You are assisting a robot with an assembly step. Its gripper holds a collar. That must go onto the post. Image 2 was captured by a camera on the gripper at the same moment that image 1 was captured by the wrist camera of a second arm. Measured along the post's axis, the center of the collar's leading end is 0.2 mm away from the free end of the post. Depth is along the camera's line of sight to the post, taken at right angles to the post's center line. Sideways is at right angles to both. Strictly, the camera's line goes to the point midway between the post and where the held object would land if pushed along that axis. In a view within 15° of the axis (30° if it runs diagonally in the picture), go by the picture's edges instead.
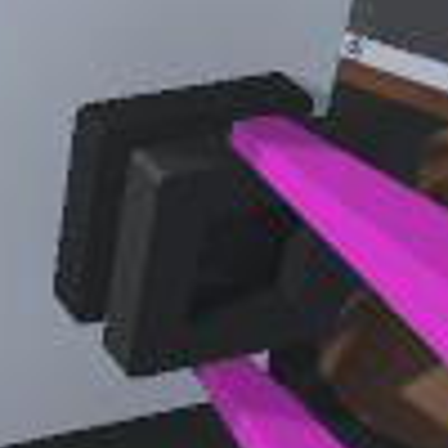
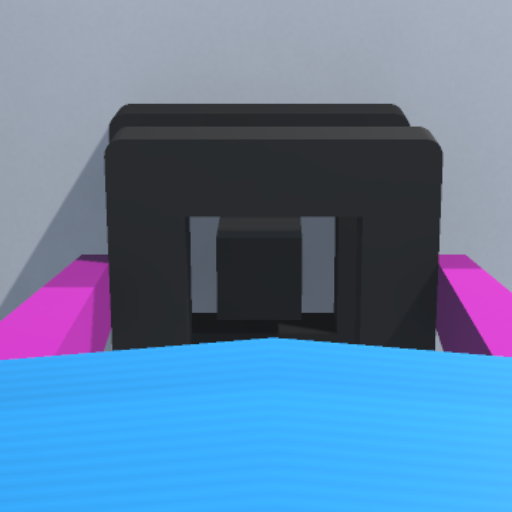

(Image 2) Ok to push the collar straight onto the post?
Yes. It's lined up and straight, so push it straight on.
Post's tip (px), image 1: (220, 241)
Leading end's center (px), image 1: (222, 232)
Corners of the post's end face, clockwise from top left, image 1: (196, 219), (255, 208), (243, 263), (185, 274)
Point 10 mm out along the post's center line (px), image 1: (251, 272)
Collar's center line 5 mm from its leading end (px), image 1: (237, 248)
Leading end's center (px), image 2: (273, 279)
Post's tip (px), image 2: (259, 279)
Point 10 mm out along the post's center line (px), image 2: (258, 302)
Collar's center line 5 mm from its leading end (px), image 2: (273, 290)
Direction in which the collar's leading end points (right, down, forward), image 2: [0.00, -0.30, 0.95]
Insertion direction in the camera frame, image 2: [0.00, -0.30, 0.95]
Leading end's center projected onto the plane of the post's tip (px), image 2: (273, 279)
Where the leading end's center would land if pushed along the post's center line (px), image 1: (221, 232)
